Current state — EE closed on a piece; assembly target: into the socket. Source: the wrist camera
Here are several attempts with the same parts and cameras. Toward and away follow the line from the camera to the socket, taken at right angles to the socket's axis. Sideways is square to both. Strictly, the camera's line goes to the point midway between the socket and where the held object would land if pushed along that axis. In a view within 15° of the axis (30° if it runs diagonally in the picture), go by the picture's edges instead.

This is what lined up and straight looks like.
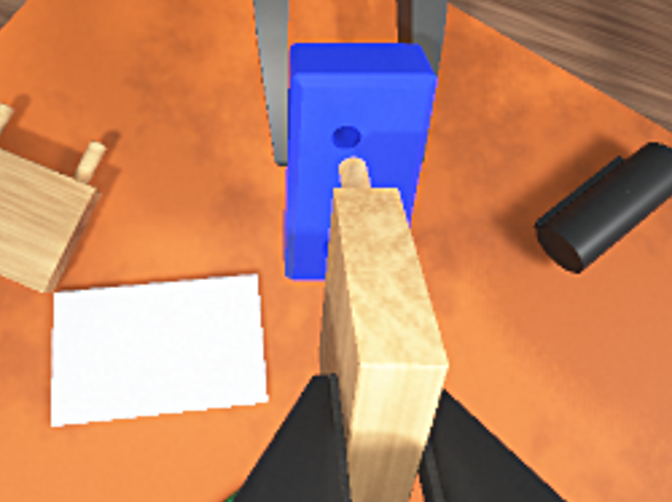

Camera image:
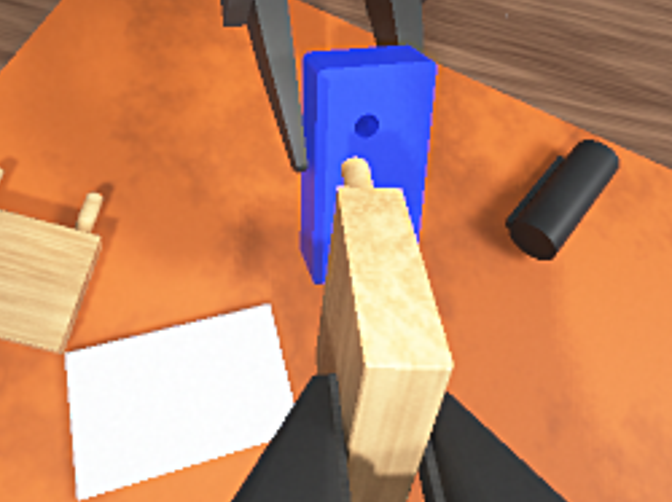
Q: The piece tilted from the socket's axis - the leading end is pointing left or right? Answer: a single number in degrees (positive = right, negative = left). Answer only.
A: 15
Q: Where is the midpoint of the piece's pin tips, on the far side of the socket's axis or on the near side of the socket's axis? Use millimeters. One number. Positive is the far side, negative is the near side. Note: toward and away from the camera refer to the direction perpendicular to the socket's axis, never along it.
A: -9
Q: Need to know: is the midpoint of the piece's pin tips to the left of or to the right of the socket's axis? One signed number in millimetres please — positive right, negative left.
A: -9
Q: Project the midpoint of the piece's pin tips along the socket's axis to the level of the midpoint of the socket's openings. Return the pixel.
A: (319, 180)

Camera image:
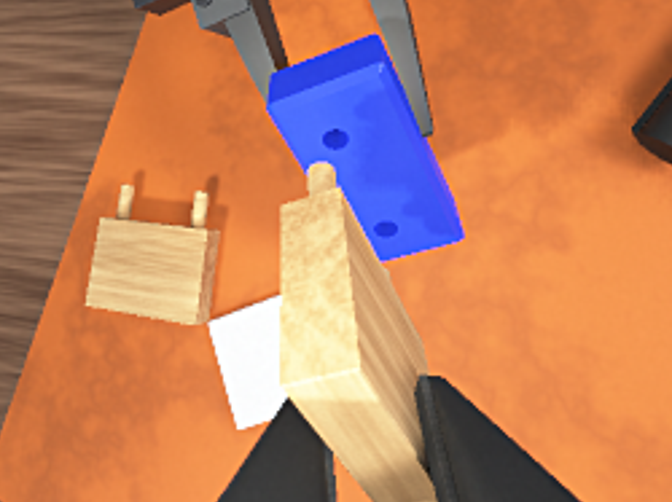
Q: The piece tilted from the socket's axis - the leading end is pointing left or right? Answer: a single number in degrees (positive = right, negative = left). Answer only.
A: -2
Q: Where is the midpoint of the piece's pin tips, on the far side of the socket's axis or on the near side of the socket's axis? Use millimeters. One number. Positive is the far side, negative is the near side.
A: -10
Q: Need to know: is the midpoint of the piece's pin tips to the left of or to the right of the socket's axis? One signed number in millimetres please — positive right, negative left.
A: -4
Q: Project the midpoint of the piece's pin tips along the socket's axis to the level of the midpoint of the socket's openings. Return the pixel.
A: (346, 159)

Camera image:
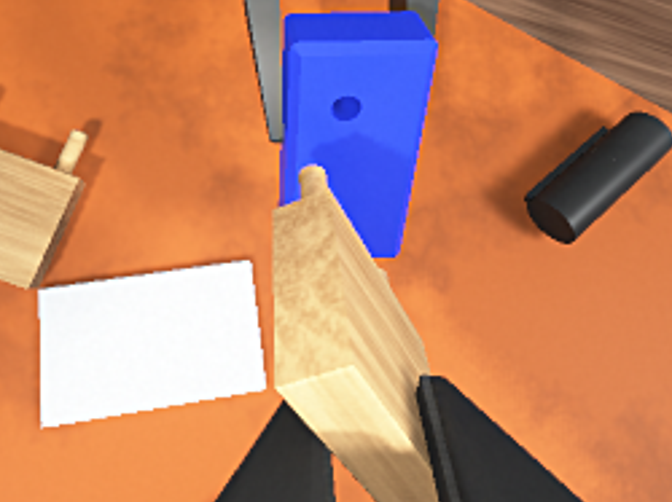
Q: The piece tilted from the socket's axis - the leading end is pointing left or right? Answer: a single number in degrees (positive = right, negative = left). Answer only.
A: 3
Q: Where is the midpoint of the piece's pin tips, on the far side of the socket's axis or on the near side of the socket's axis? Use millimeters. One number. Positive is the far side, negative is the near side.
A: 8
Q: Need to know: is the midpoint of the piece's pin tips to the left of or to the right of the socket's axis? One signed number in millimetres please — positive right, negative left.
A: -2
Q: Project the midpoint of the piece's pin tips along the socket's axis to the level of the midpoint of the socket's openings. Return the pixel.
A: (337, 195)

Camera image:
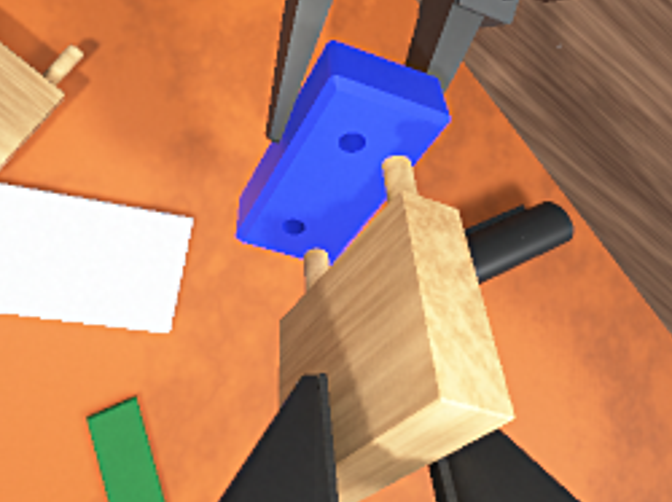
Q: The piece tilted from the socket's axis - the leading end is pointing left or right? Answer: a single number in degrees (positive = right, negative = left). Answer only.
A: 0
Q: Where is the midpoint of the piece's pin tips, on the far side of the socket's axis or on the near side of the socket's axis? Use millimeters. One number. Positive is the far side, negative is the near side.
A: -12
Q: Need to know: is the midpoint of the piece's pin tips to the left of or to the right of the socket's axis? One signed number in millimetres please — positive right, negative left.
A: 8
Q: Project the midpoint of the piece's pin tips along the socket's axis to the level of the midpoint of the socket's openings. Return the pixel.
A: (347, 155)

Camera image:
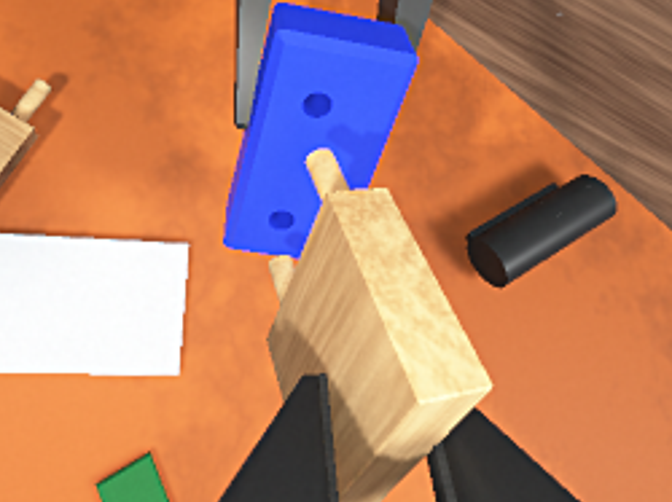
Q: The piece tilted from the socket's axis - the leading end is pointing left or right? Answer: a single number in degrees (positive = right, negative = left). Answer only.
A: -14
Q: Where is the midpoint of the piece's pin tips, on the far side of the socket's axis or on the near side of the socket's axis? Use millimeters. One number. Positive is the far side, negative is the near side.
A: 3
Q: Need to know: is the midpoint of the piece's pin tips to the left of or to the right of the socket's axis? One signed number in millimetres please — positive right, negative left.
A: -1
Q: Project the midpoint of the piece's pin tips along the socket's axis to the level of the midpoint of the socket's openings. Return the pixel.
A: (294, 175)

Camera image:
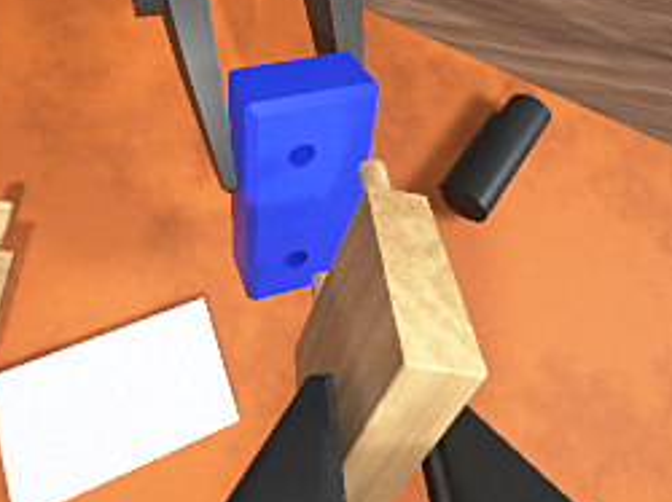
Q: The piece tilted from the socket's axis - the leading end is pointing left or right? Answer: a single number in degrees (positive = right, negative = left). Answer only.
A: 16
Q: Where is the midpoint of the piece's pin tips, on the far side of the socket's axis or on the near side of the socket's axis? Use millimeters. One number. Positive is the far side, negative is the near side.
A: -1
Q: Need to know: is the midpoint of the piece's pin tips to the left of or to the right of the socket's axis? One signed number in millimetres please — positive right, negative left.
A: 8
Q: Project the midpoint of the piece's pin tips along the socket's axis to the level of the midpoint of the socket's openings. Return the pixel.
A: (325, 192)

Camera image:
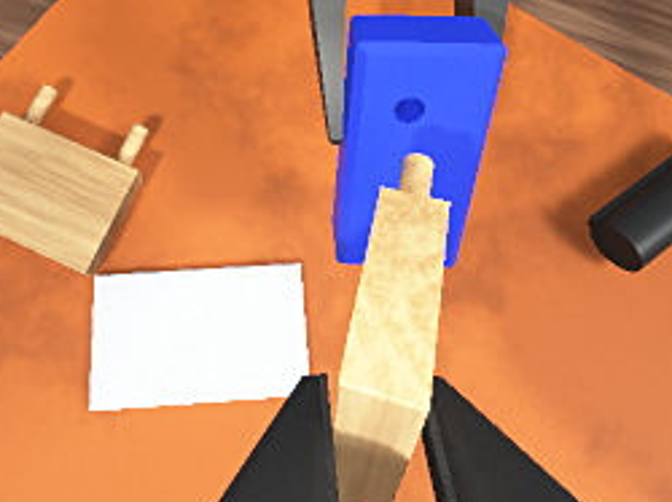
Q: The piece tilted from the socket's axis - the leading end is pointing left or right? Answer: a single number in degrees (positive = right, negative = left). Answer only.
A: 18
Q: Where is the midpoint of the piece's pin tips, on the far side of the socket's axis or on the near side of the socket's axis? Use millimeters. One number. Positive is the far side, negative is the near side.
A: 2
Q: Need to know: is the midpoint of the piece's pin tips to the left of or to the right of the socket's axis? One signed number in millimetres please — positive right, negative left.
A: -1
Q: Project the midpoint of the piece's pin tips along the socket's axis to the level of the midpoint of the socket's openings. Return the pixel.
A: (397, 182)
